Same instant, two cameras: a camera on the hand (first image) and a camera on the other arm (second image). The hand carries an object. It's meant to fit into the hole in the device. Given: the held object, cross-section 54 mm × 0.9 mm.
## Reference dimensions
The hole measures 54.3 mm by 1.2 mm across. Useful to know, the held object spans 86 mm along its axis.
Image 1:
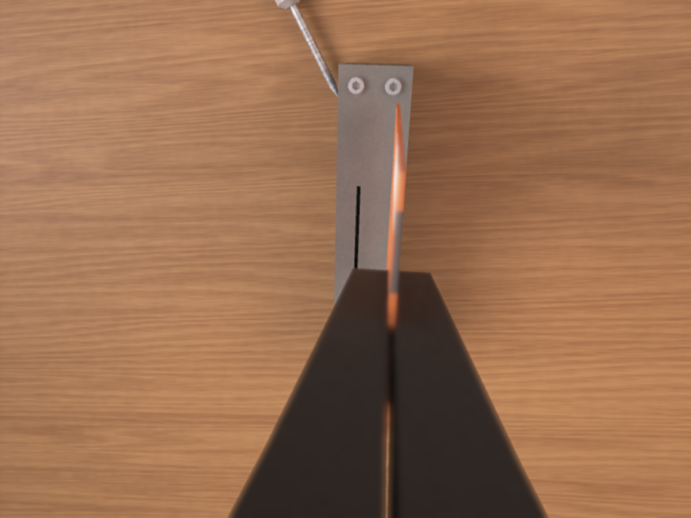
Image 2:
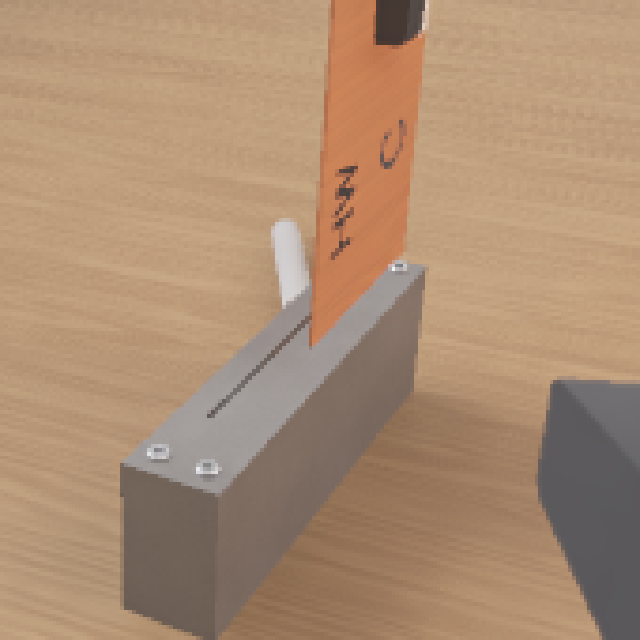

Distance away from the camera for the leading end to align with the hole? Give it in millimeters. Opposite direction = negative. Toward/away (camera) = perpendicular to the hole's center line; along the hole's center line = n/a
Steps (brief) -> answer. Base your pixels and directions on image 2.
Image 2: leading end at (359, 296), hole at (267, 359)
Image 1: leading end at (392, 199), hole at (355, 268)
Let g be the gap along the axis, d the offset away from image 2's camera, and s the offset to the right in image 2
s ≈ 19.0 mm
In image 2 it looks 15.1 mm out along the axis: 0.87 g + 0.49 d - 0.02 s = 15.1
In image 1 it looks -21.7 mm out along the axis: 0.4 g - 0.8 d - 0.45 s = -21.7
Solving: g = 6.7 mm, d = 19.8 mm
Final answer: -19.8
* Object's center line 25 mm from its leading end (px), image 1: (391, 226)
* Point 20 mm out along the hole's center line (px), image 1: (350, 295)
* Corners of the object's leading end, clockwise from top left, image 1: (396, 108), (399, 108), (388, 279), (385, 279)
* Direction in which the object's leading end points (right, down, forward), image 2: [0.02, 0.88, 0.48]
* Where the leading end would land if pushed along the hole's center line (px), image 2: (356, 323)
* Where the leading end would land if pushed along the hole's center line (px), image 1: (392, 193)
